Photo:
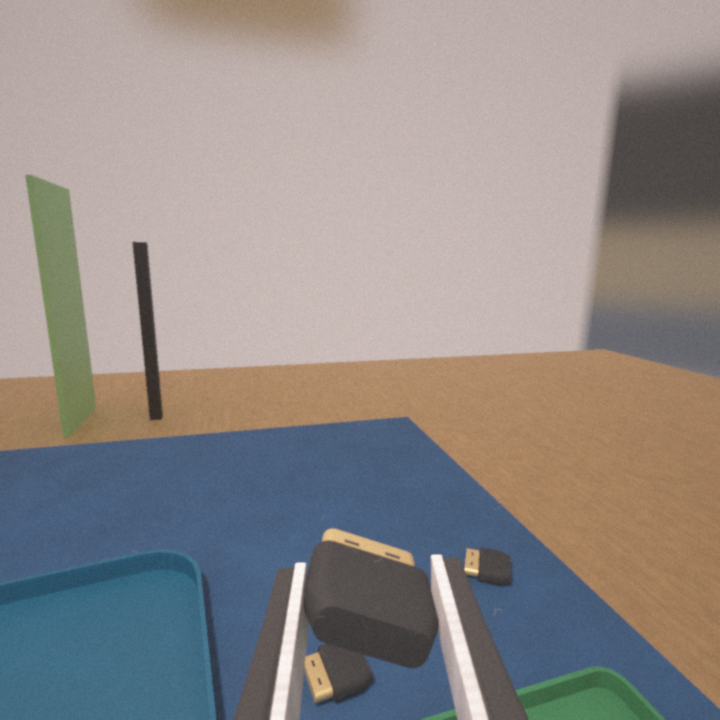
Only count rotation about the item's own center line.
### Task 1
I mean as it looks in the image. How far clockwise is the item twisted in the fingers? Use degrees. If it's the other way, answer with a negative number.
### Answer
+22
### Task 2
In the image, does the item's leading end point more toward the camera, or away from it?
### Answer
away
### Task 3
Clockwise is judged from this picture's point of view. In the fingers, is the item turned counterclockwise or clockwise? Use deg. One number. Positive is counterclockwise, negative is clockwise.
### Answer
-22
